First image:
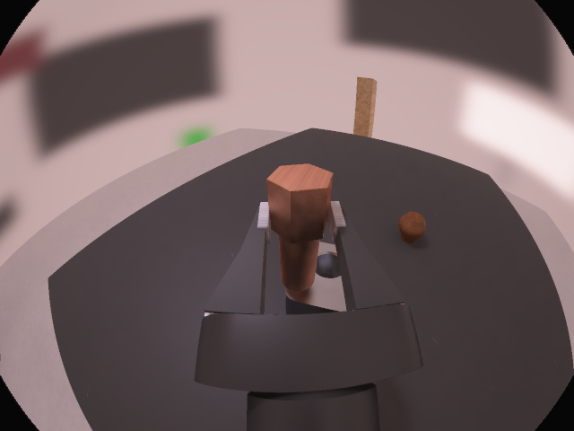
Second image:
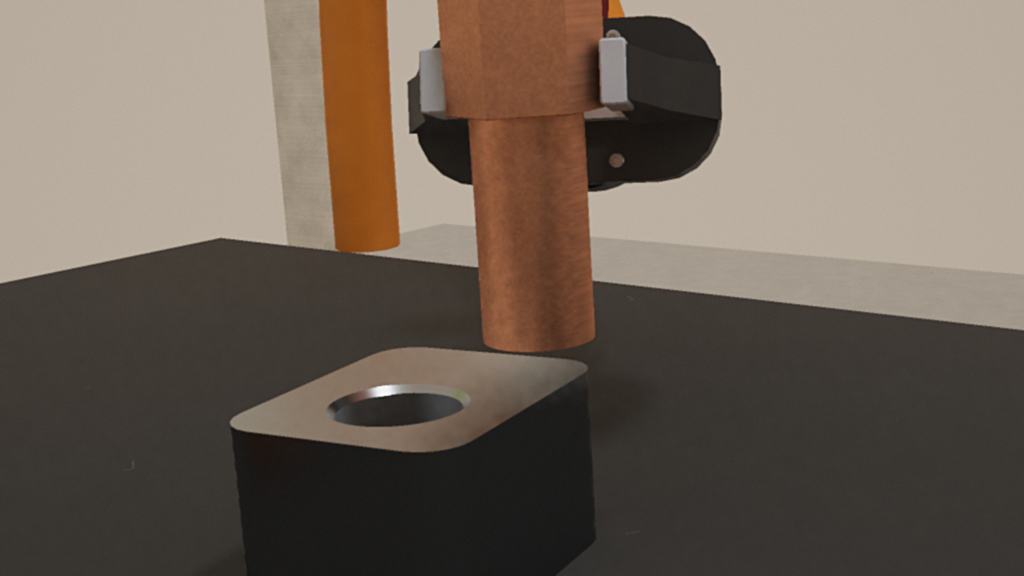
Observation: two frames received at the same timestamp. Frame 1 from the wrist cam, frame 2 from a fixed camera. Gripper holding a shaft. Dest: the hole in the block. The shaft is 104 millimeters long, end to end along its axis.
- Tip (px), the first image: [297, 277]
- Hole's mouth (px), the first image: [329, 264]
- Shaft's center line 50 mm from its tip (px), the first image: [299, 238]
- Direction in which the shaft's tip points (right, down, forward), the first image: [0.01, 0.82, 0.58]
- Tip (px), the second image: [539, 337]
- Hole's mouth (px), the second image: [398, 404]
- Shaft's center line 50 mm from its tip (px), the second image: [528, 162]
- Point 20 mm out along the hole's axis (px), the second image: [392, 333]
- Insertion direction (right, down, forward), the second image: [0.06, 0.98, 0.21]
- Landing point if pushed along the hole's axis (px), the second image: [541, 376]
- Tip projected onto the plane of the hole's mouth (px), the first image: [297, 284]
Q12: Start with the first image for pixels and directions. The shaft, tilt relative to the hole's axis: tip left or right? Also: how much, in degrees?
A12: 0°
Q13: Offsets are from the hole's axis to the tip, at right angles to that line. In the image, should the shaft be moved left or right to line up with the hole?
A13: Right
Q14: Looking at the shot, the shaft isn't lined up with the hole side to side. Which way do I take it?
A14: Right
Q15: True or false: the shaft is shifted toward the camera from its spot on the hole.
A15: True
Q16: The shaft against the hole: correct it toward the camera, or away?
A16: away
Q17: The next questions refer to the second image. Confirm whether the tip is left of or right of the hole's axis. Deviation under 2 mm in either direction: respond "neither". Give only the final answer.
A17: Right
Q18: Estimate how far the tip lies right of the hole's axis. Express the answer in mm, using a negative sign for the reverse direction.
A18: 41
